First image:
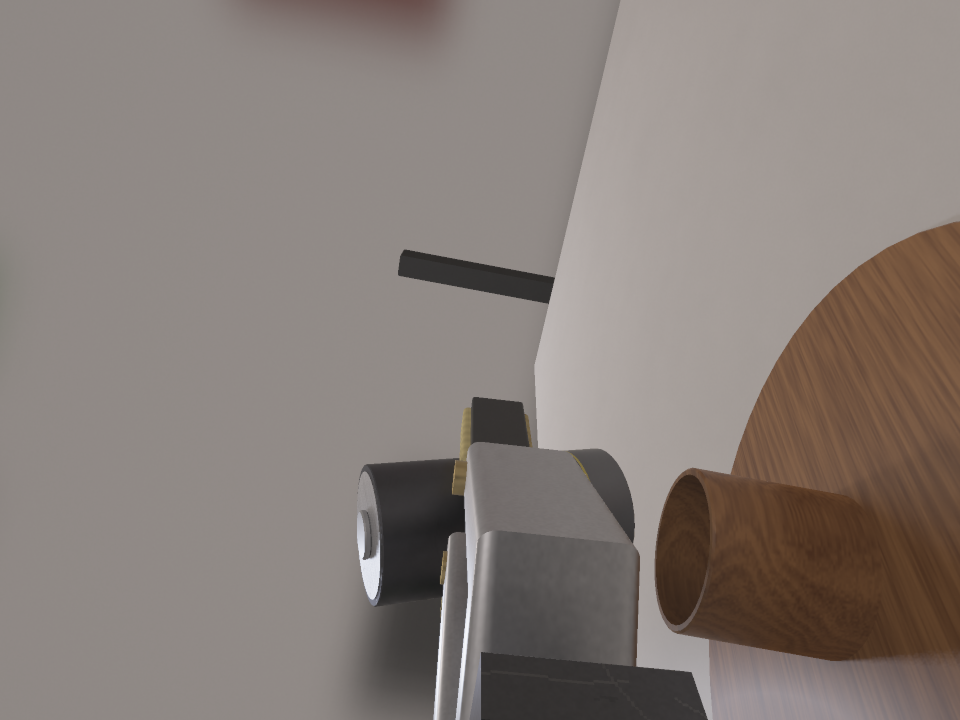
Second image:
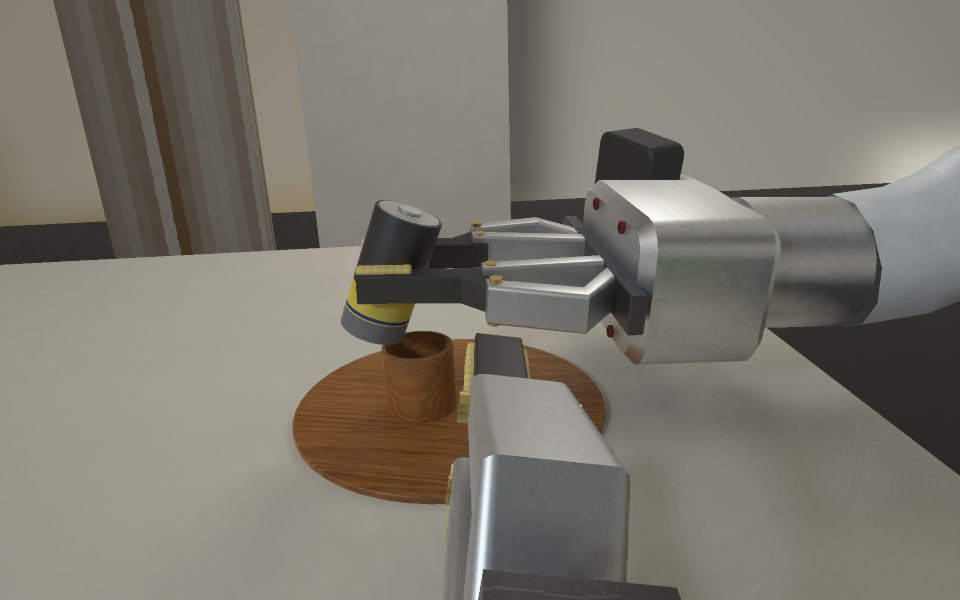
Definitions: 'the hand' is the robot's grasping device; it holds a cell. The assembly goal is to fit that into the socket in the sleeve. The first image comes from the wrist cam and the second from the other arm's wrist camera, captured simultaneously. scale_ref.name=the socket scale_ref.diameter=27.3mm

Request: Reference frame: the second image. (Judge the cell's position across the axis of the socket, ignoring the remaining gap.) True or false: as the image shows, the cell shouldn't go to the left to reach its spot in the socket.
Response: True
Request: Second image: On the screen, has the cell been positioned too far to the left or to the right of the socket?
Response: It has been positioned too far to the left.
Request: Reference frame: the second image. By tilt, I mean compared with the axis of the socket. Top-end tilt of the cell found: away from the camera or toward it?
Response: The top end is tilted 4.2° toward the camera.
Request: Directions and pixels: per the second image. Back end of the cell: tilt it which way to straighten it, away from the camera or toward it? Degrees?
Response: Away from the camera, 4.2°
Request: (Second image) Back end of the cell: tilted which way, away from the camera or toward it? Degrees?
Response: Toward the camera, 4.2°
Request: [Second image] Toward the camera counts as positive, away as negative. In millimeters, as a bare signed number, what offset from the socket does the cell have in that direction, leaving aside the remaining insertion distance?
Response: 5.5
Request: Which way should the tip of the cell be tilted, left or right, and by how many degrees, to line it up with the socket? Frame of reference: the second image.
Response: Right, 21.0 degrees
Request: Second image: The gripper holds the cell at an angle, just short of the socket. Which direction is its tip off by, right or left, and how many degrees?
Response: Left, 21.0 degrees
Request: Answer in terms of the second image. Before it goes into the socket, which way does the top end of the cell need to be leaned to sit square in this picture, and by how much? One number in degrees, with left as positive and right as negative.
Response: 21.0°
